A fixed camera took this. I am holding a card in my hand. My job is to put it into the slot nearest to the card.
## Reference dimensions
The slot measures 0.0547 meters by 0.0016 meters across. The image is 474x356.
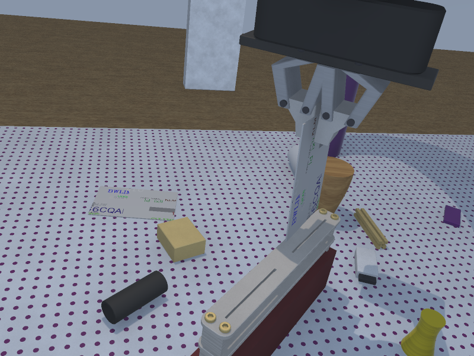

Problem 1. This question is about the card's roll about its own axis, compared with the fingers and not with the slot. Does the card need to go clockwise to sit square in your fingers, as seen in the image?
No

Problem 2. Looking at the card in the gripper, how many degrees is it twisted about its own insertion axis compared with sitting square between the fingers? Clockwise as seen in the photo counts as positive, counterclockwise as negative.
5°

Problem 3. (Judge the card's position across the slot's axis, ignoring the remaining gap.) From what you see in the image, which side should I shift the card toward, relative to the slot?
The right

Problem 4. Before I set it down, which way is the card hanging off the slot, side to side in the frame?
Left

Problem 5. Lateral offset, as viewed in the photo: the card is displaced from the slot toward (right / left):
Left

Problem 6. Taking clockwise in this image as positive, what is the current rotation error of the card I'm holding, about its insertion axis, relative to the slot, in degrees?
-3°

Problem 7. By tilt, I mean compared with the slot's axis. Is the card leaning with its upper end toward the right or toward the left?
Its upper end is leaning toward the left.

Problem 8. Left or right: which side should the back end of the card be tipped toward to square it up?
Right
